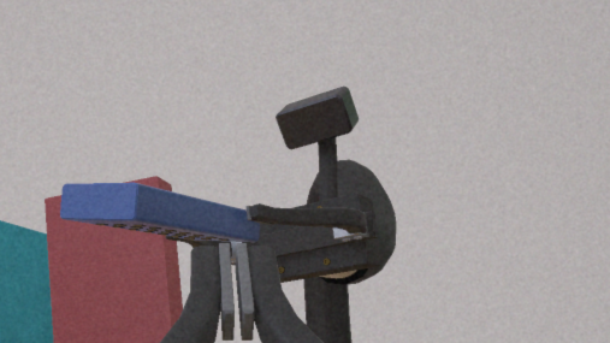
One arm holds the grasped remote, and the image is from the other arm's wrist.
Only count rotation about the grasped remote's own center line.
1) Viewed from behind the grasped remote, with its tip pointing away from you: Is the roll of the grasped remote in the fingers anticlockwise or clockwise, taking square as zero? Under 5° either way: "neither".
Anticlockwise
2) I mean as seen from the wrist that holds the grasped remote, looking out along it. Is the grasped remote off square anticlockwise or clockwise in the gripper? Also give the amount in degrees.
Anticlockwise, 13°
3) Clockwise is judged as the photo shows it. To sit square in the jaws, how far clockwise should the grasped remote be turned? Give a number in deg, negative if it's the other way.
-13
